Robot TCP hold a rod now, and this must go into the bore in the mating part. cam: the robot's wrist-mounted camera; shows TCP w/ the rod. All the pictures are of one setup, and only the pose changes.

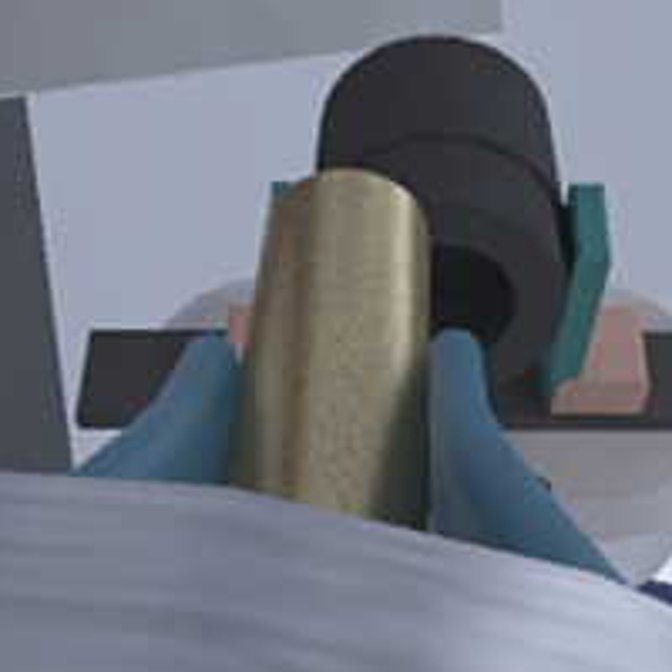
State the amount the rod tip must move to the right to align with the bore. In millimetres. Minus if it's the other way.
12

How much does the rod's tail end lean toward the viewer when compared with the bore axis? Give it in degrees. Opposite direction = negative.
0

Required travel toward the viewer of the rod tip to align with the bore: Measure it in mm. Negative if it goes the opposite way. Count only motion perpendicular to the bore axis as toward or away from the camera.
-13

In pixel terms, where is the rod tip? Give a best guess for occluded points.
(346, 229)

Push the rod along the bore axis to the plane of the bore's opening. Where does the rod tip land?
(347, 223)

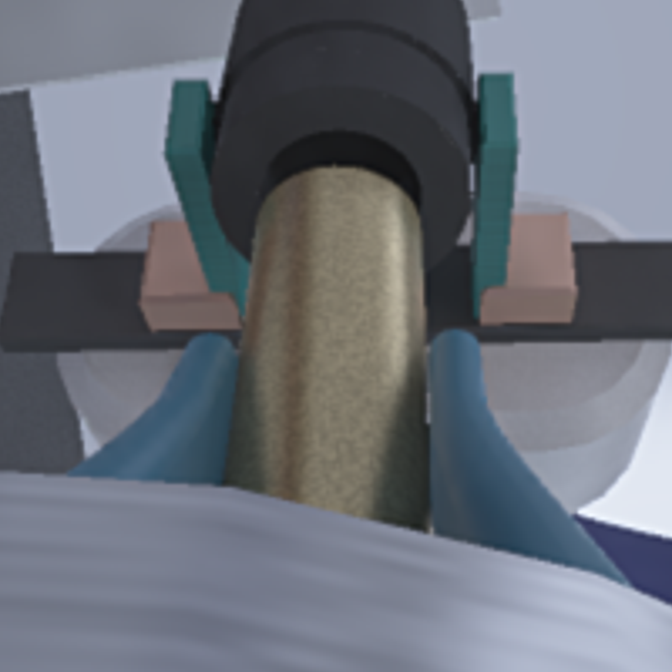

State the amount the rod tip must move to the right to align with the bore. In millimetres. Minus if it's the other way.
0

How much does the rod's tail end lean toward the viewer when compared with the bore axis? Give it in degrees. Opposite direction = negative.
-1

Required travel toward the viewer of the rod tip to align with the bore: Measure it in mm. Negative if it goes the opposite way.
0

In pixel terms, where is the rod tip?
(338, 226)

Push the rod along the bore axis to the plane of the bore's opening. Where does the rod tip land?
(341, 196)

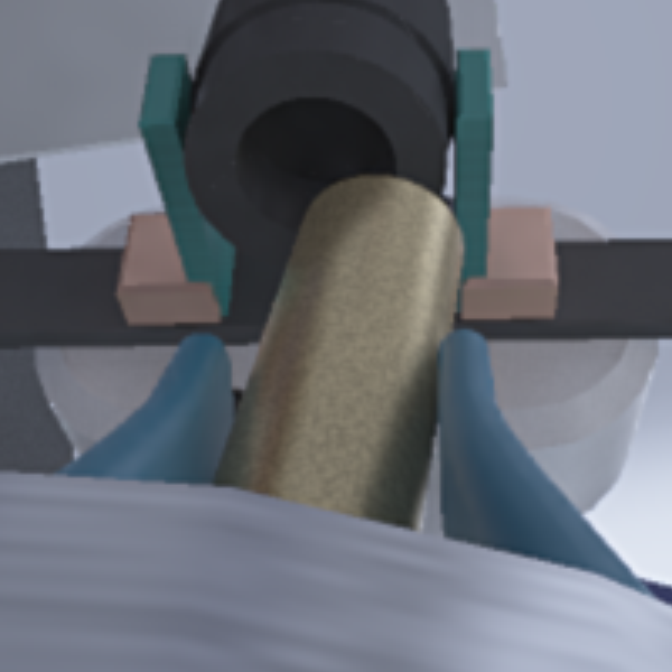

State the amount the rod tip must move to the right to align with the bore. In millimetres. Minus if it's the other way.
-9

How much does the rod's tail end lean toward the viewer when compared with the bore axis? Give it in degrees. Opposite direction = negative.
-1

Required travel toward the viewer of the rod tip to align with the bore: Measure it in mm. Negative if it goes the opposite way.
5

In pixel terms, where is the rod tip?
(383, 238)

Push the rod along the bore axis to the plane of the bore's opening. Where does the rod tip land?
(384, 206)

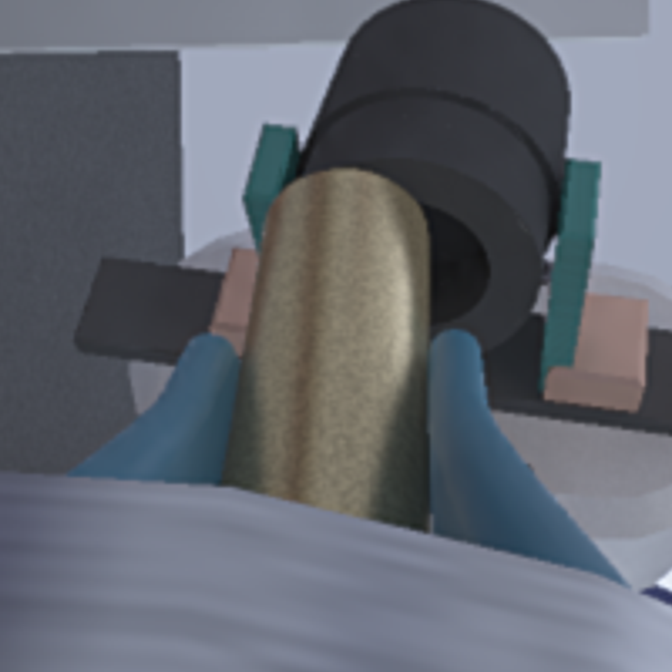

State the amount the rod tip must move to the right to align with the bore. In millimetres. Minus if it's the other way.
9

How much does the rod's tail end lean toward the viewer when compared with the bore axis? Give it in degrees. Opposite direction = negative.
3

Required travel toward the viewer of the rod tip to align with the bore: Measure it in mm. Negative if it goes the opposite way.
-4

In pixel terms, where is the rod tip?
(346, 229)

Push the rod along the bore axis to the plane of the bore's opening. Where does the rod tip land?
(348, 221)

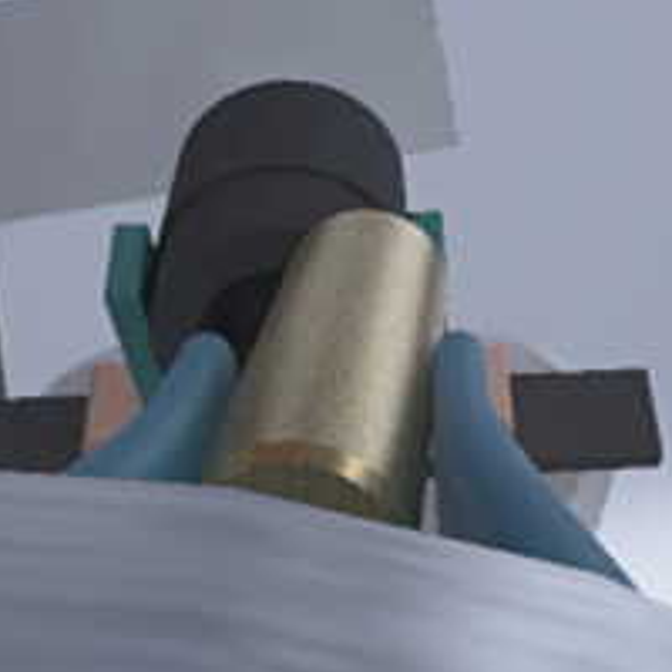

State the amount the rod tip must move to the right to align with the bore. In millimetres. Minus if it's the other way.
-12

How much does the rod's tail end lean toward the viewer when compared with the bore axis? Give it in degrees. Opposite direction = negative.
11

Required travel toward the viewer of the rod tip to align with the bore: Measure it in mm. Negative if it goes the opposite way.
-11

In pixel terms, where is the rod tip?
(369, 281)

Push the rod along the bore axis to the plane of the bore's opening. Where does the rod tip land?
(369, 271)

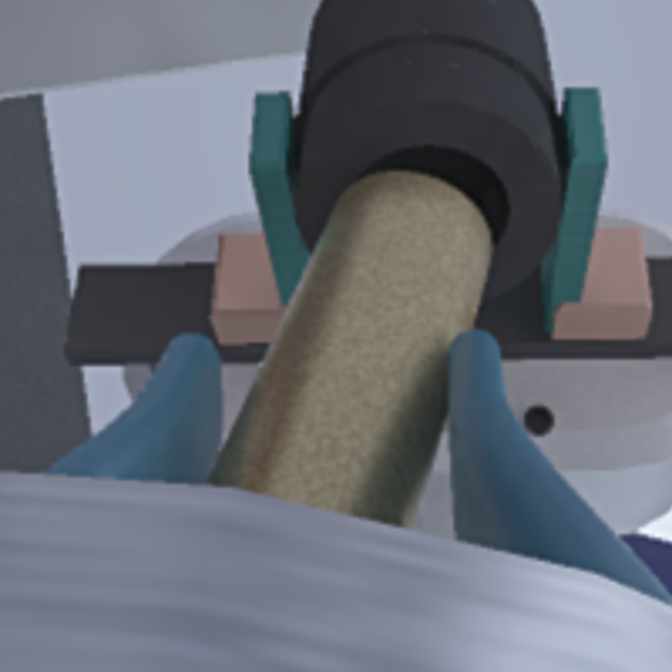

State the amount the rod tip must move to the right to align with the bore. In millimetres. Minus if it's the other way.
2

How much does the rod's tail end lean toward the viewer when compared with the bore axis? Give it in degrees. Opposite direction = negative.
0

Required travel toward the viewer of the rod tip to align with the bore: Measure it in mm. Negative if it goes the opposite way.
0

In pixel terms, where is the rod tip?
(413, 232)

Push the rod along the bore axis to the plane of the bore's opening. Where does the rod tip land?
(413, 213)

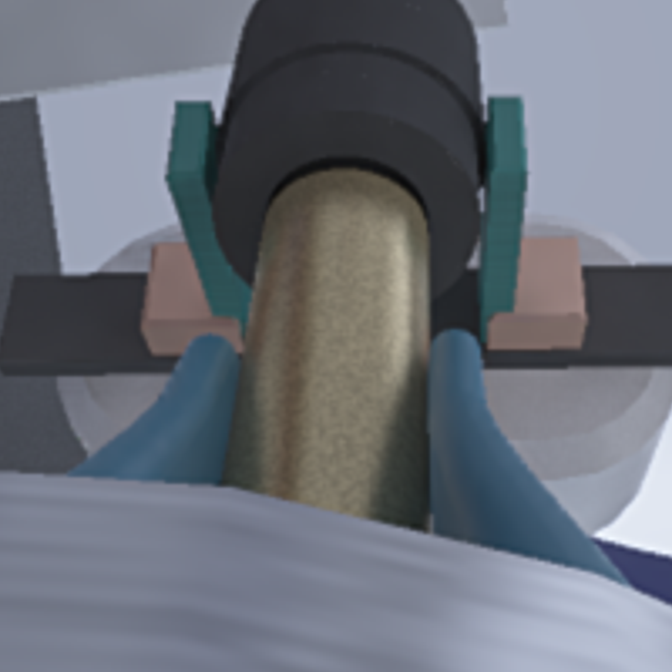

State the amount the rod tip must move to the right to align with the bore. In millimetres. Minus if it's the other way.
0

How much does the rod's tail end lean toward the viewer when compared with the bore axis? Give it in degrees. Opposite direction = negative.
0

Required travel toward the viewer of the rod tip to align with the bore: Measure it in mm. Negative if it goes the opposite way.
0

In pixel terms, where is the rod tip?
(346, 229)

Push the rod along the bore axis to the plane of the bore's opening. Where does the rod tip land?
(346, 222)

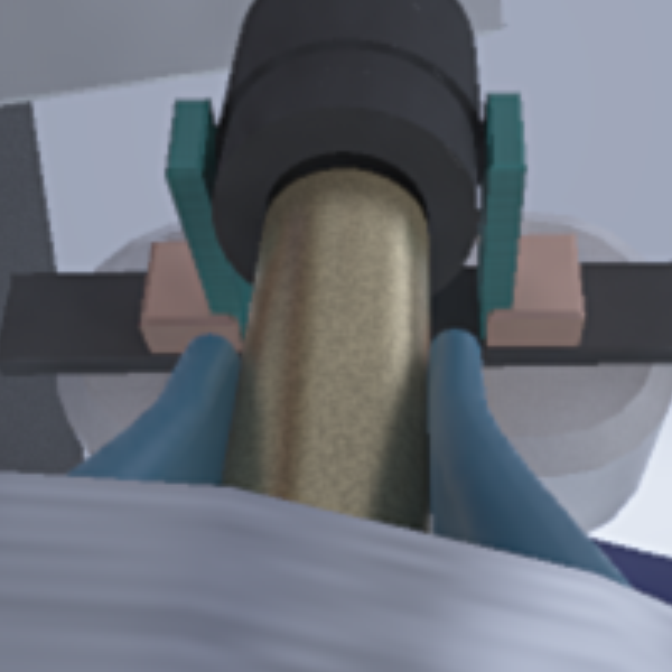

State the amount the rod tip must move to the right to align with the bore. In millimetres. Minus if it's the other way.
0

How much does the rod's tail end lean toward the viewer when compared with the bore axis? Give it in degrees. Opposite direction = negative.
0

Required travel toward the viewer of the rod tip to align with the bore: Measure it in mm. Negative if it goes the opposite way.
0

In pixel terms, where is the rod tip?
(346, 229)

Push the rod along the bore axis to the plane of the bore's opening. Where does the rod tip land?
(346, 219)
